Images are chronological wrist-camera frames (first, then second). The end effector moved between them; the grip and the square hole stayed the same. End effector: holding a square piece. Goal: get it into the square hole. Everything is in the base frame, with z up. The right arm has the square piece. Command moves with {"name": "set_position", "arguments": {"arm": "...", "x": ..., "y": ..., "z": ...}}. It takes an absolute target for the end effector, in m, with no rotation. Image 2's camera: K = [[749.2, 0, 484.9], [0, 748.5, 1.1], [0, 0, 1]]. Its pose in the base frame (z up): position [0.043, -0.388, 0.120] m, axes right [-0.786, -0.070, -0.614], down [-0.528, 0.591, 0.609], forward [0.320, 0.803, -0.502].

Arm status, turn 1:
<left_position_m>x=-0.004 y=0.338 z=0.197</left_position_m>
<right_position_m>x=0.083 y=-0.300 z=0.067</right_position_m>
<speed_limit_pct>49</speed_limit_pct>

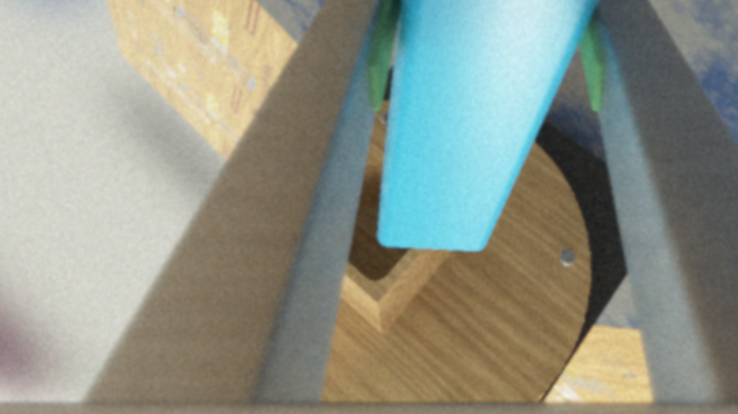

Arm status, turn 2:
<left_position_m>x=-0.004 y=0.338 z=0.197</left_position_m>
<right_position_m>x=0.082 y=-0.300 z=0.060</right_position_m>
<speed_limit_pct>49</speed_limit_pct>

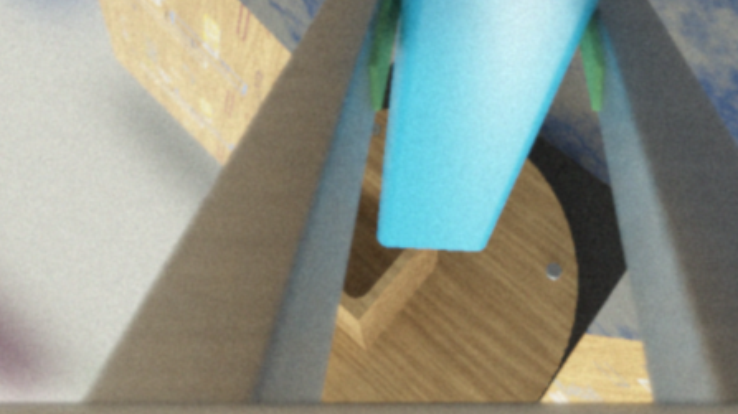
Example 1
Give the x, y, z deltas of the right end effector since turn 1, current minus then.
x=-0.001 y=0.000 z=-0.007
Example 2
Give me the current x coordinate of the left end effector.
-0.004
